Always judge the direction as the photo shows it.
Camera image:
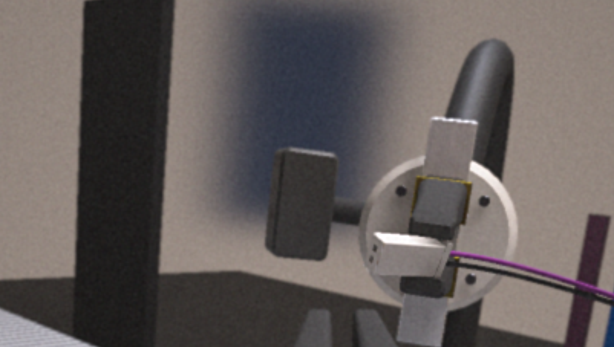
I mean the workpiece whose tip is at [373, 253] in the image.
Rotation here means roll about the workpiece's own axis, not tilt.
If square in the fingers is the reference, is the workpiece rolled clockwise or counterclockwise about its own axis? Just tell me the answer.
clockwise

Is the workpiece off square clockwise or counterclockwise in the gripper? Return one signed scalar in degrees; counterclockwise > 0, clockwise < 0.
-18.4
